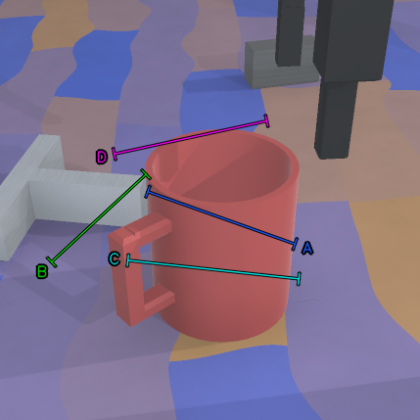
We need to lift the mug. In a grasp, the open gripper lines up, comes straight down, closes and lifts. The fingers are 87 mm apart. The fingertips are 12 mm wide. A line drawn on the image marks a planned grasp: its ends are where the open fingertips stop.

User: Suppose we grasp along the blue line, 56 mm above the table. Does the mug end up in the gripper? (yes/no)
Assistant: yes
